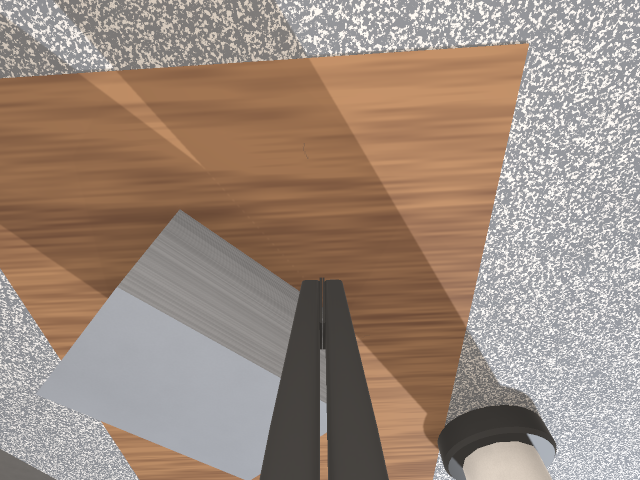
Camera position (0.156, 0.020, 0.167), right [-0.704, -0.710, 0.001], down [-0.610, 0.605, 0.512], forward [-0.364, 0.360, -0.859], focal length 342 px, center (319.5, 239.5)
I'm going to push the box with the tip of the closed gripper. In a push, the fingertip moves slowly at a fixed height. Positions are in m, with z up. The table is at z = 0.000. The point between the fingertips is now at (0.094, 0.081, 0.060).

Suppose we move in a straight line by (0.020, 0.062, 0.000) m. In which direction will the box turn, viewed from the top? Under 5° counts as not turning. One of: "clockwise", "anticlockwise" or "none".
anticlockwise

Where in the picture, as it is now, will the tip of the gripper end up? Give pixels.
(189, 342)

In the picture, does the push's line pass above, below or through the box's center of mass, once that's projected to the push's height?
Above it

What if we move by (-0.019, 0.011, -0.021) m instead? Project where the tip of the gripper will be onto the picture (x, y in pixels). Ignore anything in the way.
(333, 296)

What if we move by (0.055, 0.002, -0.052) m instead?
(236, 156)

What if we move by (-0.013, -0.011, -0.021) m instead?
(359, 263)

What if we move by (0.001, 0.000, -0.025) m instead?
(320, 253)

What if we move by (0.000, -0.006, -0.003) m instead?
(332, 277)

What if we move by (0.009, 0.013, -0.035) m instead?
(290, 249)
